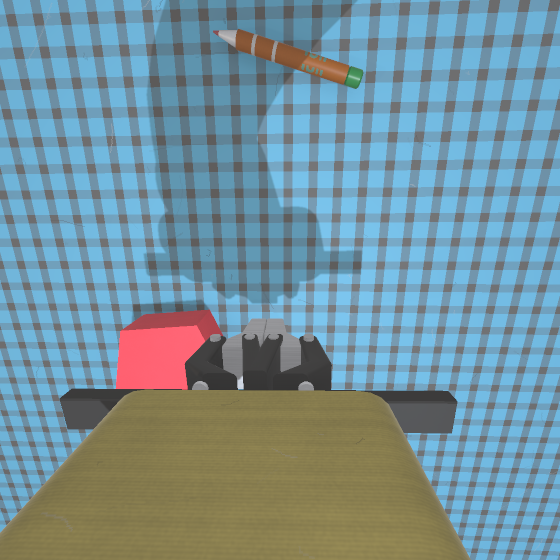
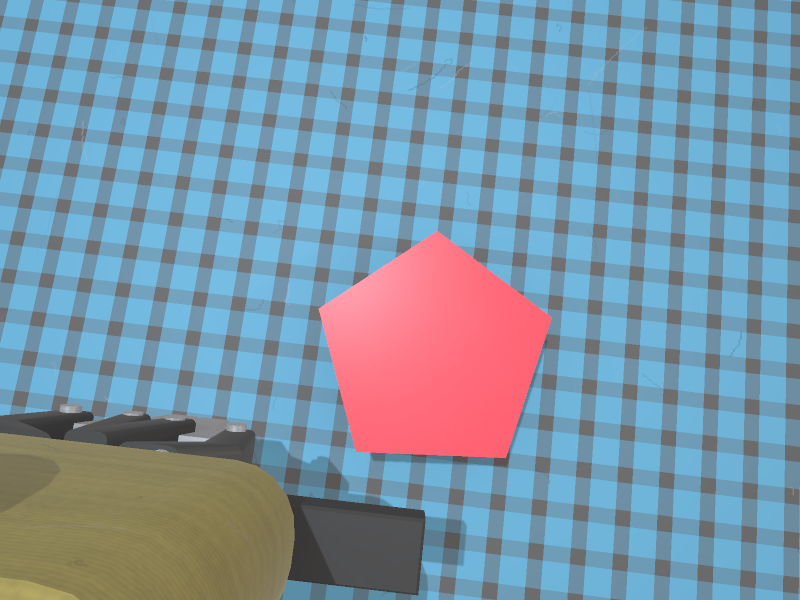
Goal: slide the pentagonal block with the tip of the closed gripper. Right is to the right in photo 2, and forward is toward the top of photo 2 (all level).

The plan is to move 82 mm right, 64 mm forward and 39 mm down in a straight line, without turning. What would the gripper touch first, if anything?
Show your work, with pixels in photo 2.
Path of the gripper's tip: (194, 452) to (457, 265)
Height above the table: 46 mm to 7 mm
After 53 mm, a finger hits the pentagonal block at (343, 320).
Answer: The pentagonal block
